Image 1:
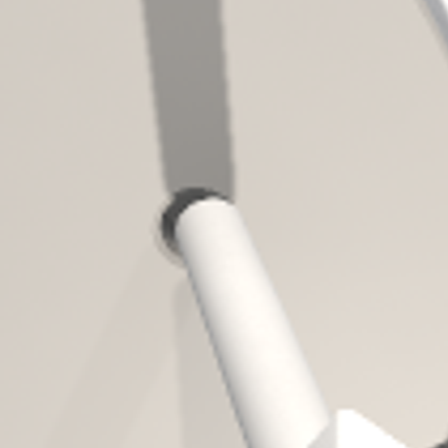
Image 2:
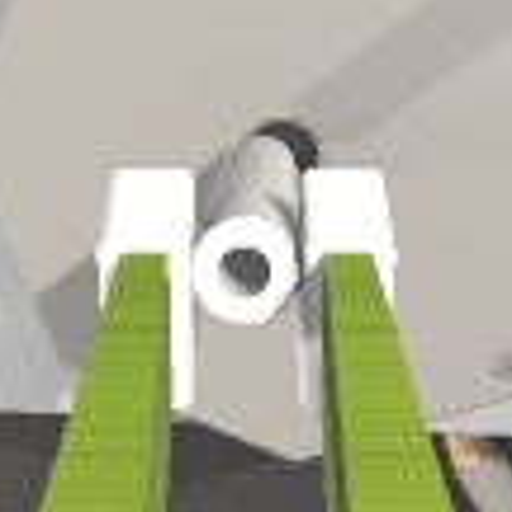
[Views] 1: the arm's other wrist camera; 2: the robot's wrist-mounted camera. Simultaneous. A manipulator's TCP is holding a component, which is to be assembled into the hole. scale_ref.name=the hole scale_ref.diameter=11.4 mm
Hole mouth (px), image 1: (196, 229)
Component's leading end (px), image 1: (210, 230)
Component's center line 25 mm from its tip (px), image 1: (244, 316)
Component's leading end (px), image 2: (260, 170)
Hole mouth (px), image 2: (282, 158)
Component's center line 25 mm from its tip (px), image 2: (257, 191)
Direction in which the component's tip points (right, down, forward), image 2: [0.03, -0.19, 0.98]
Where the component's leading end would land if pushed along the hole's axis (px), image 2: (261, 155)
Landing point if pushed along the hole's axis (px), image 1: (210, 215)
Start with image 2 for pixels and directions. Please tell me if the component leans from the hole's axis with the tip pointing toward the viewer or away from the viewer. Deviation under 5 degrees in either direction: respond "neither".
Away
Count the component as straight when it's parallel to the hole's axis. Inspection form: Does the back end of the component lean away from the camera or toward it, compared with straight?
The back end leans 14° toward the camera.
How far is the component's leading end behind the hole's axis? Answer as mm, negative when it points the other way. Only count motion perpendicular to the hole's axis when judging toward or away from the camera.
-0.3
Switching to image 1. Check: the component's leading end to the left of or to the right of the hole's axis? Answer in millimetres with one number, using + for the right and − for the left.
2.0
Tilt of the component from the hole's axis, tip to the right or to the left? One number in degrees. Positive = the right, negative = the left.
-12
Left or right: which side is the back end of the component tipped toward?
Right
